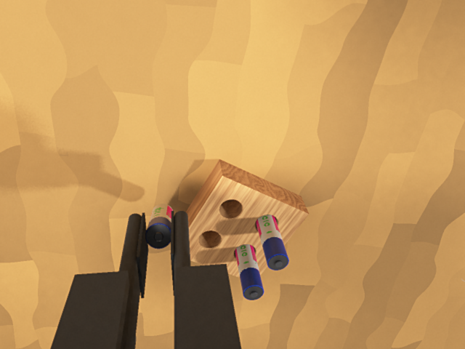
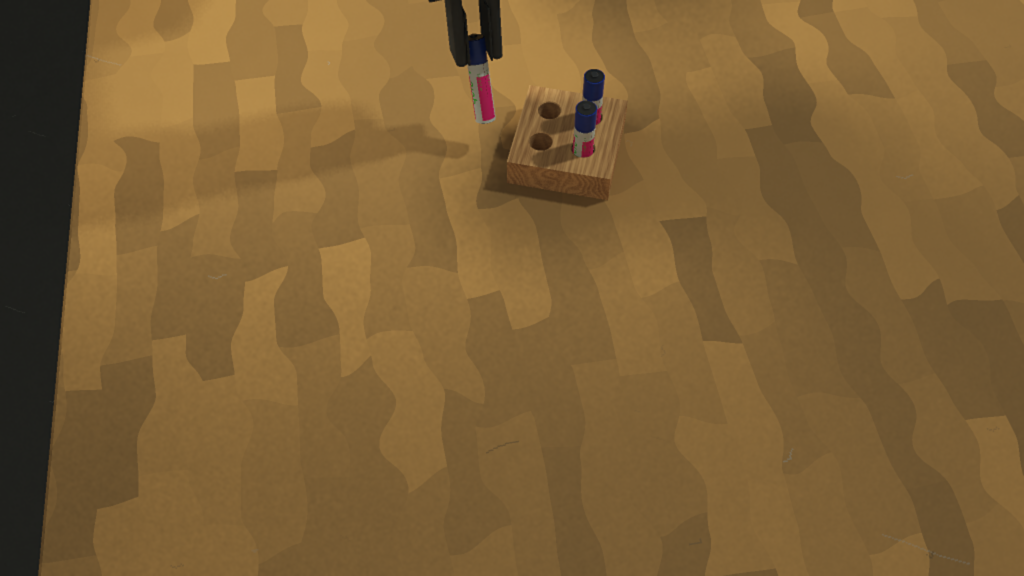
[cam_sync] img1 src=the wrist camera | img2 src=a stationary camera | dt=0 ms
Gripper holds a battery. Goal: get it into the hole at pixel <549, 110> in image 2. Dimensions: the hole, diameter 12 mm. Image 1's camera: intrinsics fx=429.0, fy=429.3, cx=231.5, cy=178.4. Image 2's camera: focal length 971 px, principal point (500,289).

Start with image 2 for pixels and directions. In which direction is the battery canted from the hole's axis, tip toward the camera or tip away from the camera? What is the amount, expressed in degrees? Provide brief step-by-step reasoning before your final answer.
Tip at (485,120)
30 mm back along its center line: (477,64)
If it were straight, that would be at (484,77)
The difference has a component of 17.7 px away from the camera
At about 1.45 px/mm, that's 17.7 / 1.45 = 12.2 mm
Its back end leans asin(12.2 / 30) = 24° that way, so its tip points toward the camera
Final answer: toward, 24°
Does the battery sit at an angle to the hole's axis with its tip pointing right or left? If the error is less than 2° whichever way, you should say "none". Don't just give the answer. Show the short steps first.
Tip at (485,120)
30 mm back along its center line: (477,64)
If it were straight, that would be at (484,77)
The difference has a component of 7.0 px left
At about 2.02 px/mm, that's 7.0 / 2.02 = 3.5 mm
Its back end leans asin(3.5 / 30) = 7° that way, so its tip points right
Final answer: right
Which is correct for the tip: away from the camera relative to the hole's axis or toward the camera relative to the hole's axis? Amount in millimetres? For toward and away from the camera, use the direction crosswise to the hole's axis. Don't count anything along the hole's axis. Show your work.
Image 2: tip at (485,120), hole at (549,110)
Image 1: tip at (162,213), hole at (230,209)
Let g be the gap along the axis, d the offset away from image 2's camera, and s the offset to the right in image 2
s ≈ -33.0 mm
In image 2 it looks -6.0 mm out along the axis: 0.69 g + 0.73 d + 0.03 s = -6.0
In image 1 it looks -4.5 mm out along the axis: 0.6 g - 0.71 d + 0.36 s = -4.5
Solving: g = 2.0 mm, d = -8.7 mm
Final answer: toward, 8.7 mm
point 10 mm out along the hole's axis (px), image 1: (233,221)
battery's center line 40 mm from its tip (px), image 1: (159,233)
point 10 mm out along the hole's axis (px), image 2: (549,96)
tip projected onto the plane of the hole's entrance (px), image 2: (485,122)
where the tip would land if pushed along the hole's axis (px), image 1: (162,211)
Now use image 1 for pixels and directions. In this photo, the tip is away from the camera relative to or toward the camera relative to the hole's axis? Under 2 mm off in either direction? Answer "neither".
toward
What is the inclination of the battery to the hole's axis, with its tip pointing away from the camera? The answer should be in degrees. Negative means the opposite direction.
25
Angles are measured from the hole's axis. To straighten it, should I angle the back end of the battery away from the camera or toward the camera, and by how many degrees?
Away from the camera, 25 degrees
